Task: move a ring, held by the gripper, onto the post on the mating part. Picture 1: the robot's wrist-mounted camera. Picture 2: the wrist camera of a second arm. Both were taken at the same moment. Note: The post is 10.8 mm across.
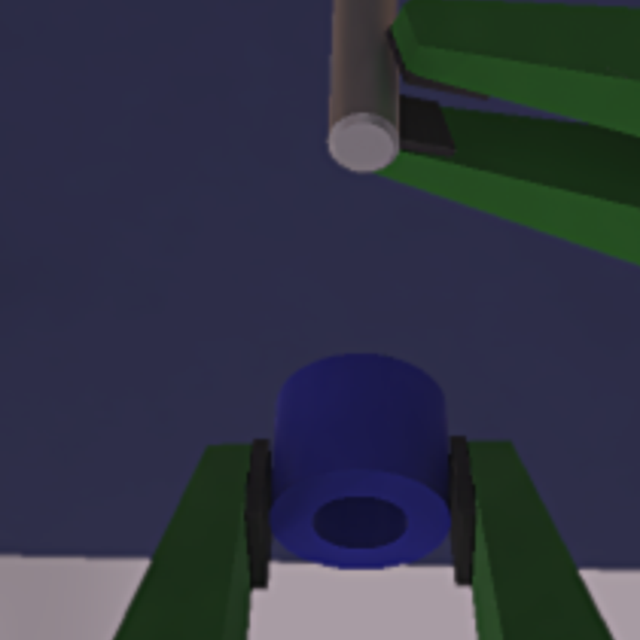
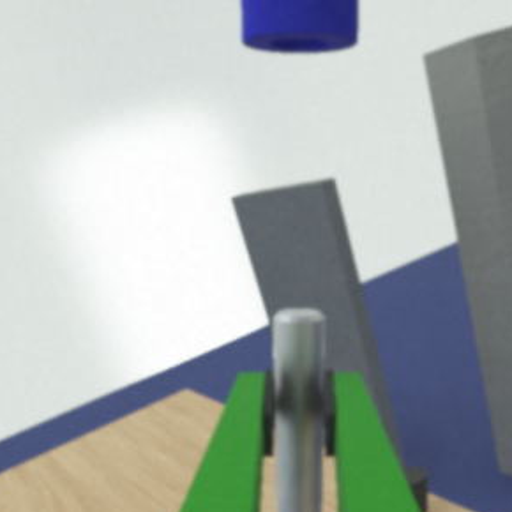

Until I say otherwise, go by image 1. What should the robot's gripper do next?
It's lined up and straight, so guide it straight on.
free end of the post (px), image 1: (364, 147)
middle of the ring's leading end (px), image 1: (361, 408)
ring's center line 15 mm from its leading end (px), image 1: (360, 505)
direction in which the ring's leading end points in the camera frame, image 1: [-0.01, -0.85, 0.53]
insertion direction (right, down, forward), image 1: [-0.01, -0.85, 0.53]
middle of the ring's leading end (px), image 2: (299, 44)
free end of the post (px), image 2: (299, 312)
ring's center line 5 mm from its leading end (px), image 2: (299, 13)
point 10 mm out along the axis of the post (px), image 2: (299, 264)
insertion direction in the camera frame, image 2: [0.00, 0.95, 0.33]
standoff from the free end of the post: 50 mm
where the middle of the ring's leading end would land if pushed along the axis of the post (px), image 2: (299, 312)
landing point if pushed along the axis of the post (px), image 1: (364, 147)
